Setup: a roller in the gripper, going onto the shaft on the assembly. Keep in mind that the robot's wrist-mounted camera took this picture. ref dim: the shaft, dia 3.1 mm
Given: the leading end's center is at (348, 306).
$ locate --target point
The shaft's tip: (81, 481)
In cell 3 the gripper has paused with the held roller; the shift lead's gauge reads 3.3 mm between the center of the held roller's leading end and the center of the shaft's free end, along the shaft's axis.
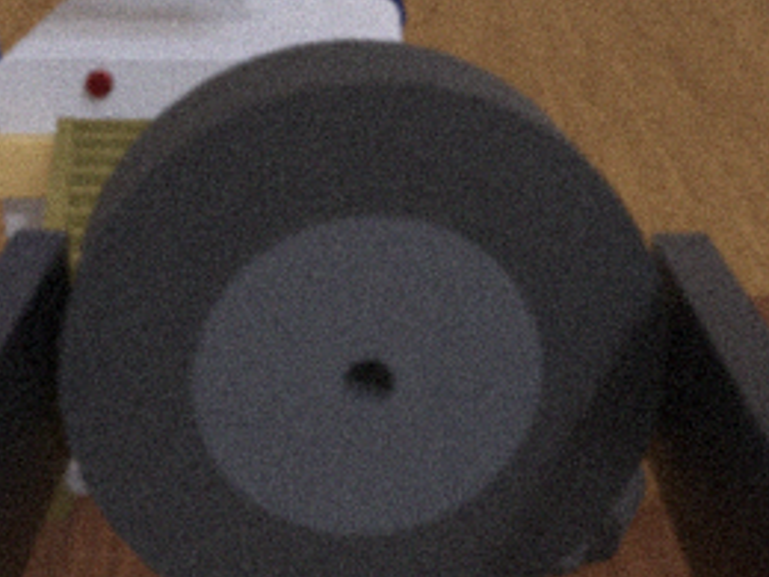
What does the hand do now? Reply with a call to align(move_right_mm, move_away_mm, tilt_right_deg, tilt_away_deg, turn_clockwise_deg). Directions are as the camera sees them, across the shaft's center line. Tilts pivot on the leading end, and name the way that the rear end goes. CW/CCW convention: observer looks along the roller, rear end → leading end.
align(-21.3, 26.0, -6, 1, 0)
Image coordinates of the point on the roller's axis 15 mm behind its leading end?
(366, 374)
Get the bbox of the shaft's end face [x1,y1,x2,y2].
[66, 467, 96, 494]
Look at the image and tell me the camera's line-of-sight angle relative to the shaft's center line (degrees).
31°
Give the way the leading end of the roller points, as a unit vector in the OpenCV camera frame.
[-0.08, -0.39, 0.92]
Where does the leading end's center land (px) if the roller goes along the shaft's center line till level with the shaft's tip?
(348, 293)
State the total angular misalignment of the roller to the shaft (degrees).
6°
